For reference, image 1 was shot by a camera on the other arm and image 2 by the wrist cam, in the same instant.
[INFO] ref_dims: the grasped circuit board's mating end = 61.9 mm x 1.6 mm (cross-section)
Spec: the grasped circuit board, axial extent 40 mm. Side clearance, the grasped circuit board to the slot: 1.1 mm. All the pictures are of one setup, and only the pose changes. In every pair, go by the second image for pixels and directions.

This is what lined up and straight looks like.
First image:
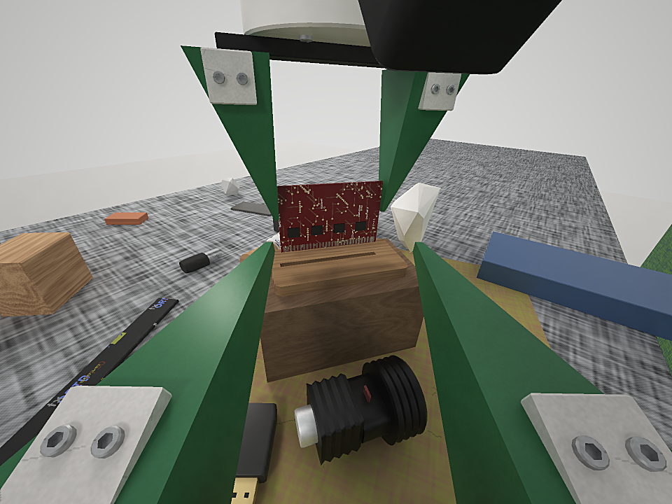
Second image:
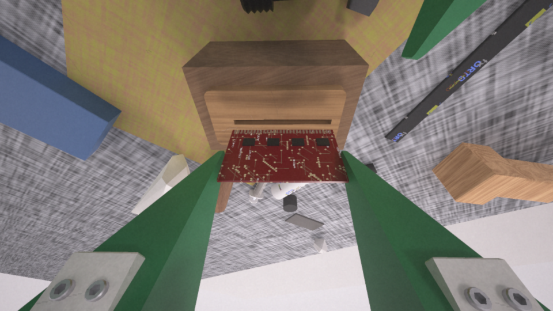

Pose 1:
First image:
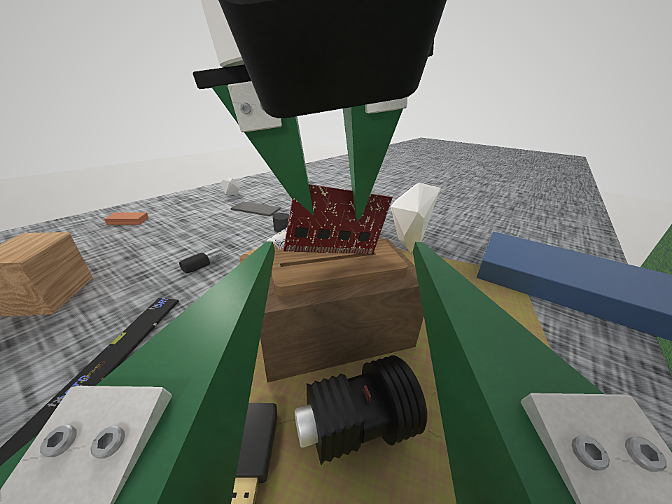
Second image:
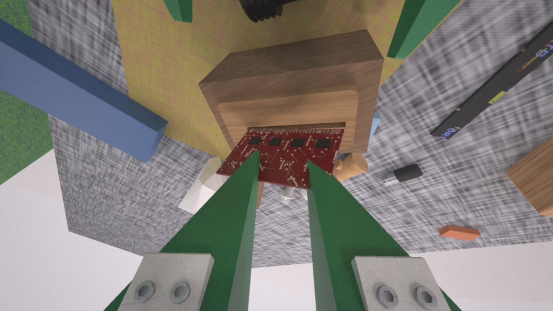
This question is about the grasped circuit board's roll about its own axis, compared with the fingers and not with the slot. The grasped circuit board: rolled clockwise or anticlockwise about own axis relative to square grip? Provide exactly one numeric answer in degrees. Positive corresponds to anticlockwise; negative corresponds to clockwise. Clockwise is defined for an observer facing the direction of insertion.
17
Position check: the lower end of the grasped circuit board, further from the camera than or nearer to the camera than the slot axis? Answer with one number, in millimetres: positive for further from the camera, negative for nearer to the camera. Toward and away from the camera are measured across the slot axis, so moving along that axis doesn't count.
-3.3
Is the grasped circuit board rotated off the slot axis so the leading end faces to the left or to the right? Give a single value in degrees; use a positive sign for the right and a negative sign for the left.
12
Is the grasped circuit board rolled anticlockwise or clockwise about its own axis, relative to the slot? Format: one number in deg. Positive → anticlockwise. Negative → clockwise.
6
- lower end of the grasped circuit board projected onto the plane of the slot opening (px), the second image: [292, 122]

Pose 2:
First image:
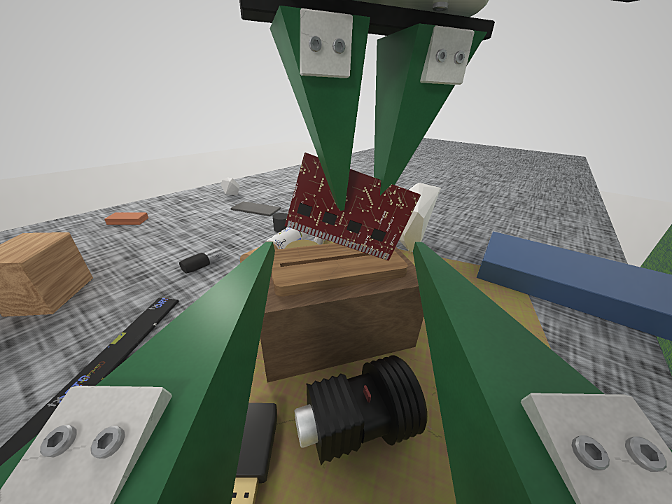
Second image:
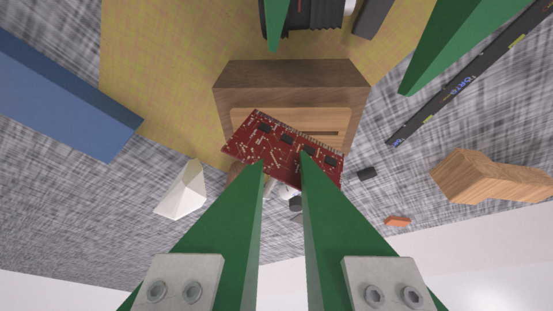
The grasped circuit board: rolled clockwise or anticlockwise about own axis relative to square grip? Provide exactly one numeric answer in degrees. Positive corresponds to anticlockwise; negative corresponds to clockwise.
-21
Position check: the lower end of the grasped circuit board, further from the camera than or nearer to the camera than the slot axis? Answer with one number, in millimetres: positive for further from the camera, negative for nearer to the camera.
-16.1
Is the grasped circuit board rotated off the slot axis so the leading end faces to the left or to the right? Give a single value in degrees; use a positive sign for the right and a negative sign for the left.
17
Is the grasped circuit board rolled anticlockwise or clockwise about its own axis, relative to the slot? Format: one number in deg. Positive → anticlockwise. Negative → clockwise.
-21
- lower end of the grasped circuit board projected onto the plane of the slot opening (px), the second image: [297, 114]

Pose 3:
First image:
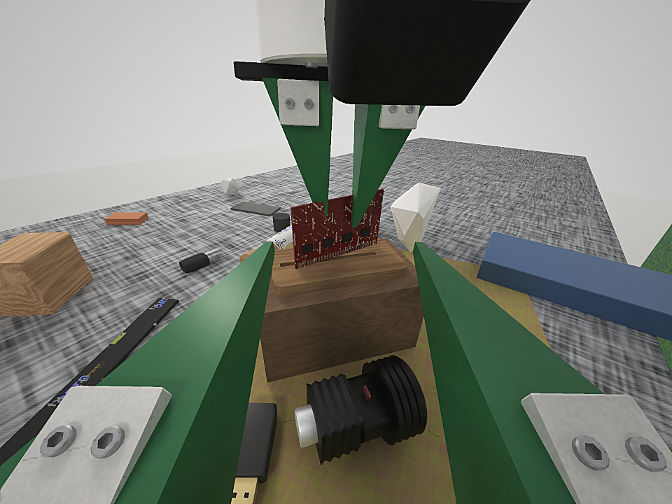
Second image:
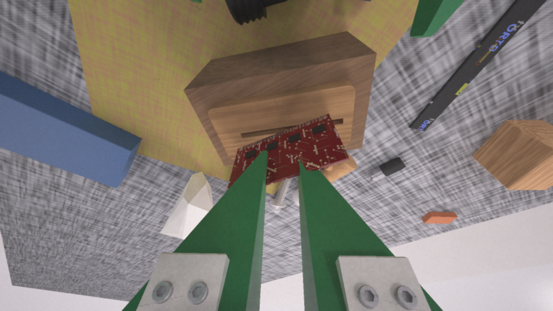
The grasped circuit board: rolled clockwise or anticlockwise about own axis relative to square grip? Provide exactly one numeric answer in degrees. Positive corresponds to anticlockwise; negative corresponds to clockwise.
24
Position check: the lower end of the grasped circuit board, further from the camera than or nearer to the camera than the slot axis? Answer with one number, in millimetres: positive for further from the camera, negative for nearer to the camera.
2.0
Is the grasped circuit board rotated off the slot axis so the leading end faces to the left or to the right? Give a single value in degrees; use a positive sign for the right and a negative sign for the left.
-1
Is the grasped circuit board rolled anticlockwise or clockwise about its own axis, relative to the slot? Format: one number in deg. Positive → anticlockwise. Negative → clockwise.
14
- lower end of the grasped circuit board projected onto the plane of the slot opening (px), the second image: [280, 131]
